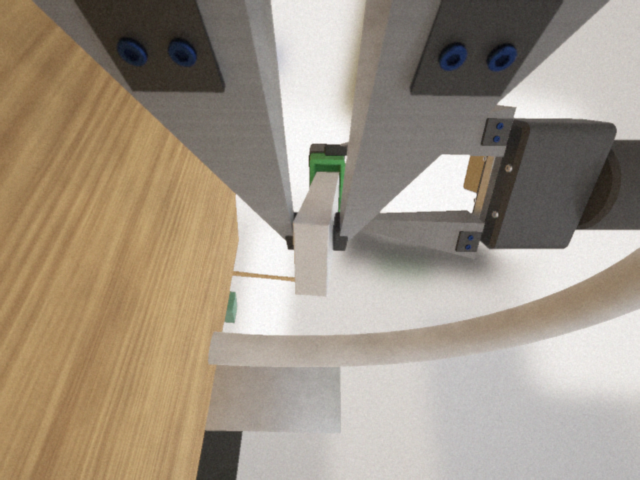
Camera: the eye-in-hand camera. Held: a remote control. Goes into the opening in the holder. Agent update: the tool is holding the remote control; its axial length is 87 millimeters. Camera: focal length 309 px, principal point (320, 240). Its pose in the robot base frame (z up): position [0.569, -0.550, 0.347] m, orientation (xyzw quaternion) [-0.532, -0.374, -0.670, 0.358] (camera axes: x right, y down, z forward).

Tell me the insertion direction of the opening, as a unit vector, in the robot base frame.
[0.00, 1.00, 0.08]
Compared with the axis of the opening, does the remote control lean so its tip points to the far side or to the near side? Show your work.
Tip at (327, 198)
50 mm back along its center line: (319, 227)
If it were straight, that would be at (330, 229)
The difference has a component of 2.7 px to the near side
At about 1.7 px/mm, that's 2.7 / 1.7 = 1.6 mm
Its rear end leans asin(1.6 / 50) = 2° that way, so its tip points to the far side
=> far side
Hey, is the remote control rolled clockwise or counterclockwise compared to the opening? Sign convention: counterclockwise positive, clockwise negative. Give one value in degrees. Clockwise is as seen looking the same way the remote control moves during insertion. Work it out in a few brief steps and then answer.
Across its tip, its midline runs from (317, 197) to (337, 198)
Matched to the opening, that would run from (317, 197) to (337, 198)
So it's rolled about 0°
=> 0
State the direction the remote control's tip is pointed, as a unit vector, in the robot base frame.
[0.00, 0.98, 0.19]
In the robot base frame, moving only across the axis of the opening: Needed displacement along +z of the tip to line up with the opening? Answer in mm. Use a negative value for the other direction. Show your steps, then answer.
Move right ≈ -0.1 mm, along [-0.26, -0.07, 0.96]
Move to the far side ≈ -2.2 mm, along [0.96, -0.02, 0.26]
z: -0.1 × 0.96 + -2.2 × 0.26 = -0.7 mm
=> -0.7
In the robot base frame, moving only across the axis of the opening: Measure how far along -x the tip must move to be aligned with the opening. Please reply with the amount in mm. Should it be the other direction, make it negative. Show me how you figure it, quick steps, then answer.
Move right ≈ -0.1 mm, along [-0.26, -0.07, 0.96]
Move to the far side ≈ -2.2 mm, along [0.96, -0.02, 0.26]
x: -0.1 × -0.26 + -2.2 × 0.96 = -2.1 mm
=> 2.1
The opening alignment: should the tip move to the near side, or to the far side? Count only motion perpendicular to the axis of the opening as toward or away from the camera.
near side
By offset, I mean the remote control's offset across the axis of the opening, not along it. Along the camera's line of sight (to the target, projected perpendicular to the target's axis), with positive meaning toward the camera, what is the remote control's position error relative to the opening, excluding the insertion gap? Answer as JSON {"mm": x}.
{"mm": -2.2}
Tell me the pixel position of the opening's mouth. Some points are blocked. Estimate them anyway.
(326, 192)
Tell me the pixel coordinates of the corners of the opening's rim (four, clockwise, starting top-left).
(314, 164), (340, 164), (338, 217), (314, 217)
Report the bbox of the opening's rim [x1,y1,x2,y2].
[314, 164, 340, 217]
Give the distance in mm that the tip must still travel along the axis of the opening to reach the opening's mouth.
6.1 mm
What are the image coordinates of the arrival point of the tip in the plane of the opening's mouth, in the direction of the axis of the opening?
(327, 195)
